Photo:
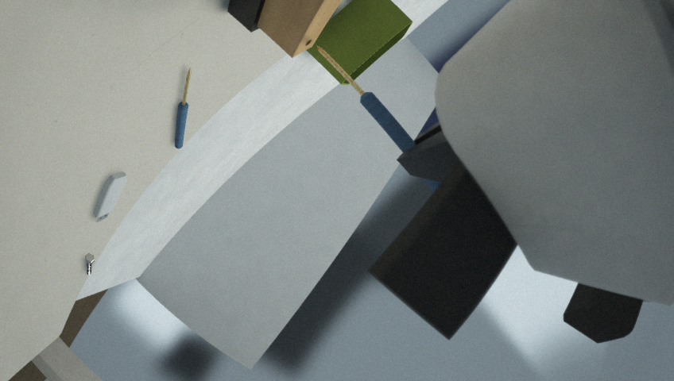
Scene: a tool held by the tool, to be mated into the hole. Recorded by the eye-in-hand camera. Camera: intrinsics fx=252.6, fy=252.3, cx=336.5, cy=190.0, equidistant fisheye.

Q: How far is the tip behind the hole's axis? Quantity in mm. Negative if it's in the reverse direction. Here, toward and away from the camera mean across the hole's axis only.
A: 1.1
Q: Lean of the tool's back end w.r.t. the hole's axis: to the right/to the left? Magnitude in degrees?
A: 1.1° left
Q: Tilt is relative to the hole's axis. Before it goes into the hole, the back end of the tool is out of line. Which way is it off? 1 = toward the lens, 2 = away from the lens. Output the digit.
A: 1
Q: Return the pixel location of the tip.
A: (316, 45)
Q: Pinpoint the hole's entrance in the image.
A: (308, 42)
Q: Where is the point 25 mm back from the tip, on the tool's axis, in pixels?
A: (347, 77)
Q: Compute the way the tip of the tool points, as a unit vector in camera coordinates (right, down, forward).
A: [-0.65, -0.76, -0.05]
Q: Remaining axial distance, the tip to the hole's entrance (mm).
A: 4.0 mm
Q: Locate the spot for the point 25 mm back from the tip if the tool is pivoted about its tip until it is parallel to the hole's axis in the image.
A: (349, 78)
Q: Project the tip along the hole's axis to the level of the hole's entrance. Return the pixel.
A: (311, 41)
